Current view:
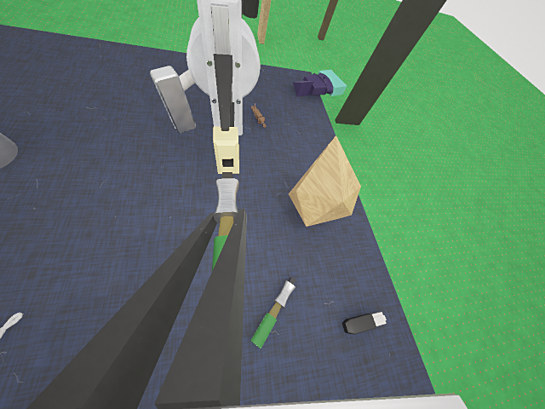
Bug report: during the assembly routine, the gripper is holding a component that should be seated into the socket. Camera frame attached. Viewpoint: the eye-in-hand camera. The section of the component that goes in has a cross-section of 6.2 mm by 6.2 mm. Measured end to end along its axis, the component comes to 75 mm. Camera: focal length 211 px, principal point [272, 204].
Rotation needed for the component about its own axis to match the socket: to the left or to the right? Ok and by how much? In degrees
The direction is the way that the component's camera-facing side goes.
Hard to tell from this view: probably between 5 degrees left and 31 degrees right. A closer look or another angle would help.
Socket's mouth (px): [228, 163]
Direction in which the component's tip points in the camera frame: [-0.11, -0.80, 0.59]

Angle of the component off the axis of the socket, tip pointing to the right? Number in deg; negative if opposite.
2

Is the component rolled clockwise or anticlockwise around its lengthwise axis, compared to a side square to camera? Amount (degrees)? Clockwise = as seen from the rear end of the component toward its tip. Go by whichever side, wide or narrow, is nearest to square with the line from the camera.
Hard to tell from this view: probably between 25 degrees clockwise and 11 degrees anticlockwise. A closer look or another angle would help.

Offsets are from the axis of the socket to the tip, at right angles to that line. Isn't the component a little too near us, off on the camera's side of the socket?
Yes

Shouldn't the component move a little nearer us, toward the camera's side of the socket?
No
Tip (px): [227, 175]
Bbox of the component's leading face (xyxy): [222, 171, 233, 178]

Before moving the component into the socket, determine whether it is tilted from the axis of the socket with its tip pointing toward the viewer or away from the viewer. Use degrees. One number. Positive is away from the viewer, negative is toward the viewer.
1
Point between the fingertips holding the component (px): [229, 213]
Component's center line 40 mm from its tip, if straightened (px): [229, 231]

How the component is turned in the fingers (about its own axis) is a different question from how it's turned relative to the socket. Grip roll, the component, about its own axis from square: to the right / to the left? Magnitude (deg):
Unclear from this view: somewhere between 1 degree right and 37 degrees right. I'd look again from closer, or from another side.
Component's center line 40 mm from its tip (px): [226, 230]
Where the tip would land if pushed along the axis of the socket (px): [227, 160]
